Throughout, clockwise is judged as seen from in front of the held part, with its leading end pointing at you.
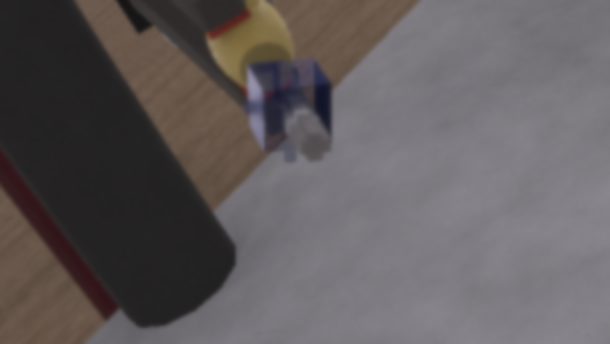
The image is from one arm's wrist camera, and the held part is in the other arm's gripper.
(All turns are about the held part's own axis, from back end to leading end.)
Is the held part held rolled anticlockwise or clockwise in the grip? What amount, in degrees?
27 degrees clockwise

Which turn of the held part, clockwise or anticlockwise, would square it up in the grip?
Anticlockwise
